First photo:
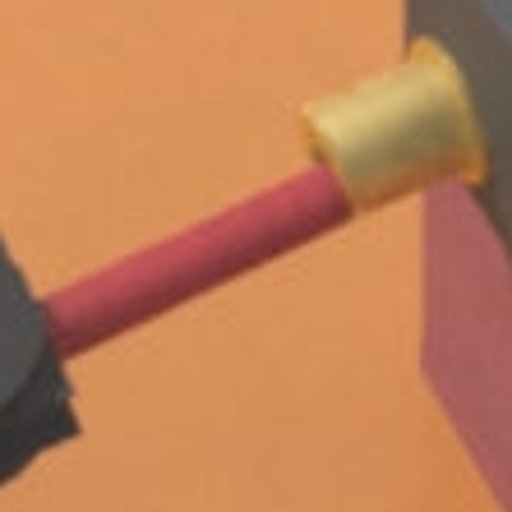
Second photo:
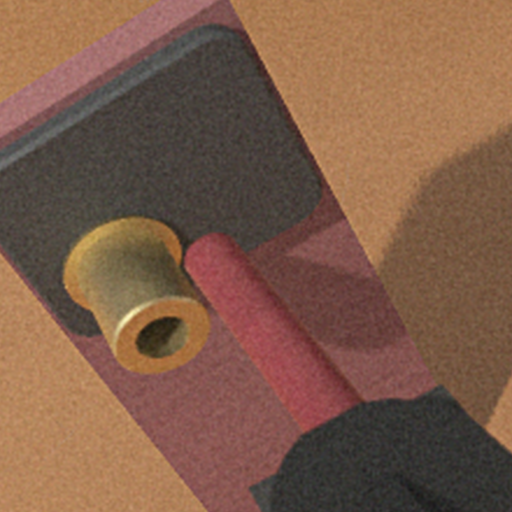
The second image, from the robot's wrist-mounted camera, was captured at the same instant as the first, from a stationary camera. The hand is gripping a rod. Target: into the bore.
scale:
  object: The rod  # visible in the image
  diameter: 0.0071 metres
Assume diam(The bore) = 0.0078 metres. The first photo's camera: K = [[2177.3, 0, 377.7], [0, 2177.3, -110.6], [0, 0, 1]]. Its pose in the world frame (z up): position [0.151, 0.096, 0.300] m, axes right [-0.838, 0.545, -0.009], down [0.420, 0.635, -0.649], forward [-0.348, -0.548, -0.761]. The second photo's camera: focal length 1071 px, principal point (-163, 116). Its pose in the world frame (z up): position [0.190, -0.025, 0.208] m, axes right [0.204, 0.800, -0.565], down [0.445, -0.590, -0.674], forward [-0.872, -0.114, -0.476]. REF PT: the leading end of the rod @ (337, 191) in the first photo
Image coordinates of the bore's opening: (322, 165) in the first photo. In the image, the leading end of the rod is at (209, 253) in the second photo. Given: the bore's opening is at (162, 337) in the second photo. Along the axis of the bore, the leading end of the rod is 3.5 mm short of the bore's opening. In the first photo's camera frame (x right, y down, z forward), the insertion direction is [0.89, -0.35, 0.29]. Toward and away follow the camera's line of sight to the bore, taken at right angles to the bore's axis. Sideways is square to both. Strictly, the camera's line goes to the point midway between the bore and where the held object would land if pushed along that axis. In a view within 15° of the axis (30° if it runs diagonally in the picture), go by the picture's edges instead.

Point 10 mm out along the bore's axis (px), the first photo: (243, 200)
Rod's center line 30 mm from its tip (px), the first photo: (79, 317)
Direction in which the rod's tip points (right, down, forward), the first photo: [0.87, -0.38, 0.31]
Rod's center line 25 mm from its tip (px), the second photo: (314, 390)
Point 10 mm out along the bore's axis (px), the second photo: (191, 389)
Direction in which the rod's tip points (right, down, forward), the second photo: [-0.16, -0.48, 0.86]
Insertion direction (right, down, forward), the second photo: [-0.12, -0.50, 0.86]
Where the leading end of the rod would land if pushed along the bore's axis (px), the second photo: (198, 237)
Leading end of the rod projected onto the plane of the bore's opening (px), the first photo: (366, 179)
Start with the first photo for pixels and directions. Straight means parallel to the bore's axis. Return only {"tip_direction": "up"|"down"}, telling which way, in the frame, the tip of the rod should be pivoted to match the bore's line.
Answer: {"tip_direction": "down"}
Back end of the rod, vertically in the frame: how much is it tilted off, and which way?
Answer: 2.2°, down
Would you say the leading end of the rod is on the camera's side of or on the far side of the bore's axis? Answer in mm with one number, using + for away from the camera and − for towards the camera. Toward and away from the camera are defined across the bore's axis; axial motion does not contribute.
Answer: -17.0
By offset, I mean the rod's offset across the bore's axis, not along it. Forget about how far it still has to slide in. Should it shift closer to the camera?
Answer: No
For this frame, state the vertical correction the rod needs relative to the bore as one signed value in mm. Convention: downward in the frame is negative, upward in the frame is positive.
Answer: +3.3 mm
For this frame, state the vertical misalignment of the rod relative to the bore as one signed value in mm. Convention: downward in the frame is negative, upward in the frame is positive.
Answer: -3.3 mm
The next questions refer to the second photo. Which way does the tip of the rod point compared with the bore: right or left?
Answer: Left
